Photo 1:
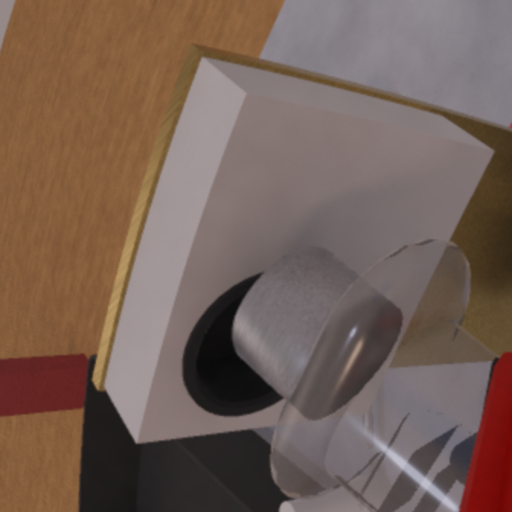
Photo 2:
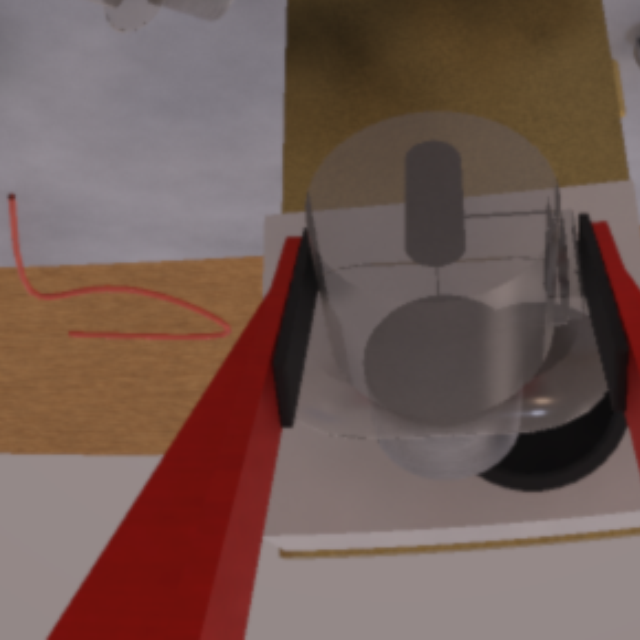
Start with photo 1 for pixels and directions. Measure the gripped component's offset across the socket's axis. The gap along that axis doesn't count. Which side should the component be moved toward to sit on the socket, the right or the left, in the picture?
left

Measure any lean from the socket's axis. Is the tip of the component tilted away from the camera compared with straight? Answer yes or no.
no

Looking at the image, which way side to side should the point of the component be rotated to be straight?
Right

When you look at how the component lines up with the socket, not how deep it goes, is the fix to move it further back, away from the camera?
Yes

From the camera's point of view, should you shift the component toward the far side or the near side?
The far side
